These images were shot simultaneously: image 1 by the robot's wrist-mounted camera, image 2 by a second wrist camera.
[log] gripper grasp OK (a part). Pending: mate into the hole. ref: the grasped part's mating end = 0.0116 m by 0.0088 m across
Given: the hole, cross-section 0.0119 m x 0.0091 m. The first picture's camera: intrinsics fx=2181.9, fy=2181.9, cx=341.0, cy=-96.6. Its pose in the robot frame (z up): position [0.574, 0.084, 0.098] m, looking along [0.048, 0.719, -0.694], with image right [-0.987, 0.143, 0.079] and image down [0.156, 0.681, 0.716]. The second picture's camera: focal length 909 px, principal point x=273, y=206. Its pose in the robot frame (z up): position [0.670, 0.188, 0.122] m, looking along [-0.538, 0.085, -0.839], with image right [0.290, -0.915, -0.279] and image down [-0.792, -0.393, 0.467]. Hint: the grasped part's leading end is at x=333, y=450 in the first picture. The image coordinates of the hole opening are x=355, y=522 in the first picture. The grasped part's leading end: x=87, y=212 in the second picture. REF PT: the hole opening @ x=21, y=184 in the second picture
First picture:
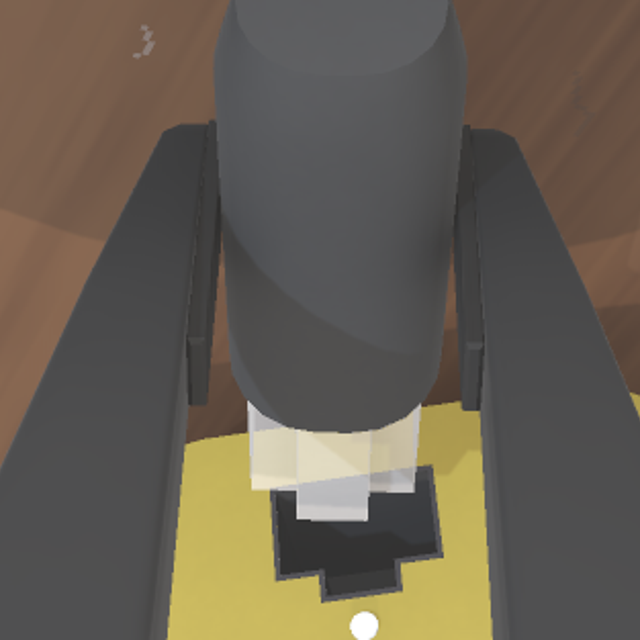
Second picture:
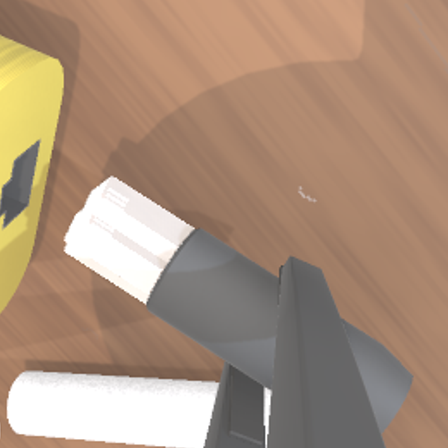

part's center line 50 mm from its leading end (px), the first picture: x=341, y=32
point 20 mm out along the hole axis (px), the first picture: x=315, y=385
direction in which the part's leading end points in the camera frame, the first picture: [-0.01, 0.65, 0.76]
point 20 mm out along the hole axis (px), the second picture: x=141, y=237
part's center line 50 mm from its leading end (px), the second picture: x=372, y=396
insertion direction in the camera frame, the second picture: [-0.92, -0.39, 0.09]
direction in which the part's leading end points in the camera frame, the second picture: [-0.84, -0.54, 0.06]
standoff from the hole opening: 11.0 mm
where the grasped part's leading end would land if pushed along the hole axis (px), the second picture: x=21, y=183
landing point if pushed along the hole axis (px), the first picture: x=354, y=522

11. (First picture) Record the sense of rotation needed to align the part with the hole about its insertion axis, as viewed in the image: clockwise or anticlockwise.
anticlockwise

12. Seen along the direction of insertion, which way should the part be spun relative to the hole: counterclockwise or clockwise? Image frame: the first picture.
It should be spun counterclockwise.

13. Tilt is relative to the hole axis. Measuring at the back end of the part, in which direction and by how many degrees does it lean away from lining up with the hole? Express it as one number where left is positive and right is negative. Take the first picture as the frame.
-8°

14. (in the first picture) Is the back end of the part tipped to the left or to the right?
right

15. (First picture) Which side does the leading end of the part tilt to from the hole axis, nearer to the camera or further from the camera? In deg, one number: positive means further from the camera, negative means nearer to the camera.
5
